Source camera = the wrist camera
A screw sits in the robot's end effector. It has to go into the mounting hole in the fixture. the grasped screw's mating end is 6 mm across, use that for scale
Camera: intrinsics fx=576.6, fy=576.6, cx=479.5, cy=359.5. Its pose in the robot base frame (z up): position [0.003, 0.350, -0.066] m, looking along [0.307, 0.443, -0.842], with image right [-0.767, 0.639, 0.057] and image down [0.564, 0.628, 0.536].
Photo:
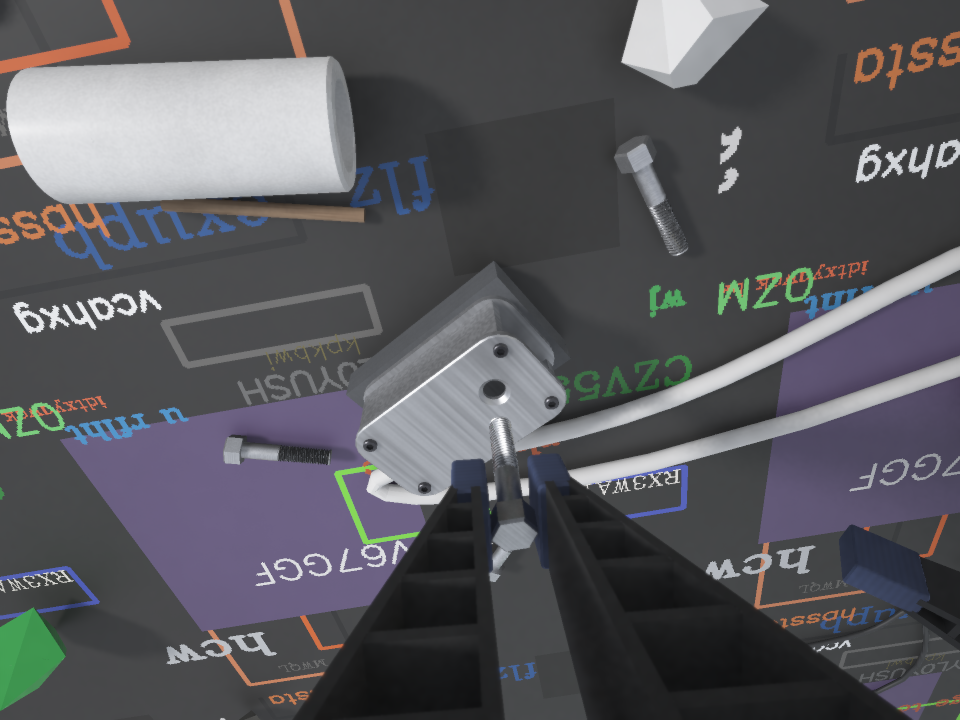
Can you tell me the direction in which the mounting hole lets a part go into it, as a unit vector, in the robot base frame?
[0.00, 0.00, -1.00]
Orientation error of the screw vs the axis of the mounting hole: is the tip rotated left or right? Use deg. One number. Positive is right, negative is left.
0.2
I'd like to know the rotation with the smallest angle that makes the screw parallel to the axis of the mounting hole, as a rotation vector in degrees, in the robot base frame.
[0, 0, 0]
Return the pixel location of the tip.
(500, 424)
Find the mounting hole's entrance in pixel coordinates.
(494, 392)
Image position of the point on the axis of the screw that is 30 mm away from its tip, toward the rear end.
(511, 512)
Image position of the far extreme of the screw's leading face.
(501, 433)
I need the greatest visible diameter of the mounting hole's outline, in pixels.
23 px
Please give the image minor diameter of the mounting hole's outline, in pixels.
19 px
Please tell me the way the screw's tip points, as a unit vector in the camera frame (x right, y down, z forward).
[-0.05, -0.54, 0.84]
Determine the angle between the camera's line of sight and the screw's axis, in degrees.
39.2 degrees
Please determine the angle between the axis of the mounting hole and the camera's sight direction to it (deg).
36.0 degrees
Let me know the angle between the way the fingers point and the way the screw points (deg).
22.3 degrees
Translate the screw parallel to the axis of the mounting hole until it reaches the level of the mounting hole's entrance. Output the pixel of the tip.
(495, 392)
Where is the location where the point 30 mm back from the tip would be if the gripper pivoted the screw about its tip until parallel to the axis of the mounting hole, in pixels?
(512, 512)
